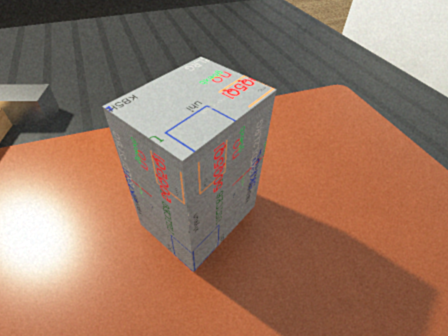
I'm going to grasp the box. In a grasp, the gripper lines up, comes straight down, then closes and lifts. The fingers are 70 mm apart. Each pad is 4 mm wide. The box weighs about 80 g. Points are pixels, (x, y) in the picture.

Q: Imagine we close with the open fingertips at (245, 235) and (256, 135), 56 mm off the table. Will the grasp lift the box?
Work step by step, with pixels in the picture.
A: Way in: clear.
The fingers overlap it by 42 mm from their tips.
They meet a corner or a slope.
That's too steep for friction to hold.
Answer: No.
